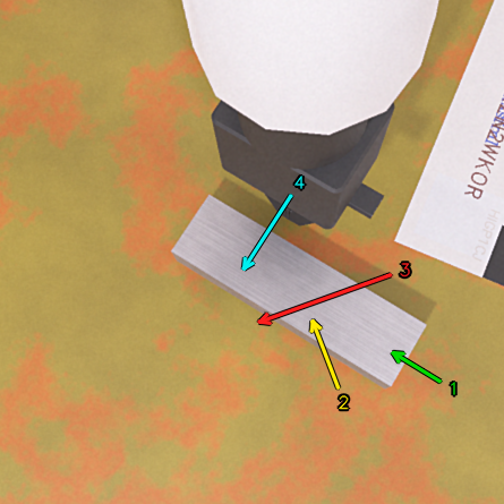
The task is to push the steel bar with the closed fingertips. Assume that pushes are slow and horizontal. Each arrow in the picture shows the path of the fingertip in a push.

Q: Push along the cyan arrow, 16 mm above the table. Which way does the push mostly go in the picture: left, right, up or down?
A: down

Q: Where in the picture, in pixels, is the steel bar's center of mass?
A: [296, 291]

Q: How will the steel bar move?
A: It slides, and turns counterclockwise by about 20° (seen from above).
